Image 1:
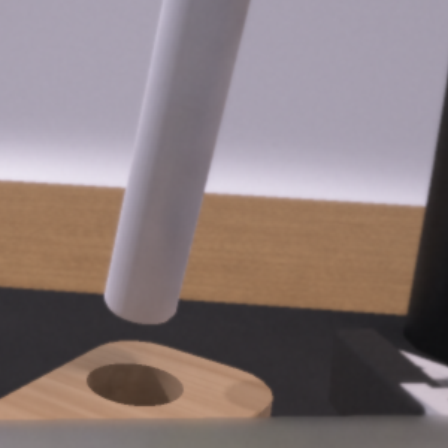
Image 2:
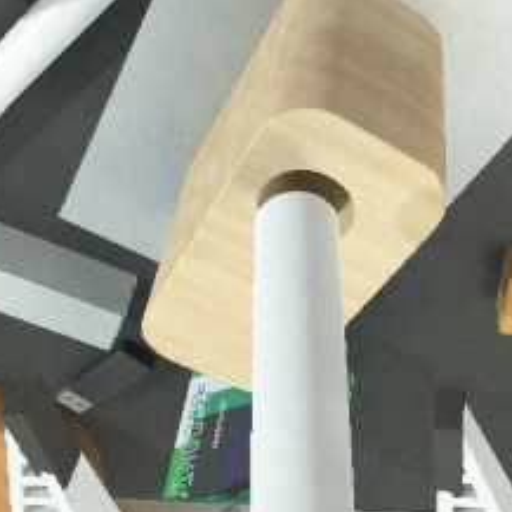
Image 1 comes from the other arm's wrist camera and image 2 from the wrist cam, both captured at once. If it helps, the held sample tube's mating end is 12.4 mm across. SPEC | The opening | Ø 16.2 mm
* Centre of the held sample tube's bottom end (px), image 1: (139, 307)
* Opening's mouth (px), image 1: (134, 383)
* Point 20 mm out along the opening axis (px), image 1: (144, 270)
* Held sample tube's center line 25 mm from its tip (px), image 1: (168, 171)
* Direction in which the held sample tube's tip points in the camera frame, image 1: [-0.14, 0.90, 0.41]
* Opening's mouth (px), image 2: (305, 210)
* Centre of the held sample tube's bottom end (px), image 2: (296, 218)
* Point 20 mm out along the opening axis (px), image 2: (293, 295)
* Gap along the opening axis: 10.9 mm
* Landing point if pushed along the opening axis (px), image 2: (303, 174)
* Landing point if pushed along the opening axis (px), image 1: (133, 365)
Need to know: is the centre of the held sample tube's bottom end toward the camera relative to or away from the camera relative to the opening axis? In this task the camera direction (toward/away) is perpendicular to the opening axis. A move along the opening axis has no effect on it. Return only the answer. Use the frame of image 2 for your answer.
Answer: Toward
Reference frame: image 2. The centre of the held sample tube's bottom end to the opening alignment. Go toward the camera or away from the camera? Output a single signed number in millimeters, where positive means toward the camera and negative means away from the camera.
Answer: -7.1
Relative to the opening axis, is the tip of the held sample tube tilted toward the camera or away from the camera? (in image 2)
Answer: Toward
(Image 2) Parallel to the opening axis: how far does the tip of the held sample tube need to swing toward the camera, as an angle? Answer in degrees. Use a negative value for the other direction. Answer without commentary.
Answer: -7
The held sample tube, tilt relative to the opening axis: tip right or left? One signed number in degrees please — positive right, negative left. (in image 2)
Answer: -7
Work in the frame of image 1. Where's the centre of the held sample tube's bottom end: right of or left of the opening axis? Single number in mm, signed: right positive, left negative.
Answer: -0.4
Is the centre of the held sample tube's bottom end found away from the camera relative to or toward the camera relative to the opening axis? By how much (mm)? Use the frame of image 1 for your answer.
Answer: 7.2 mm away
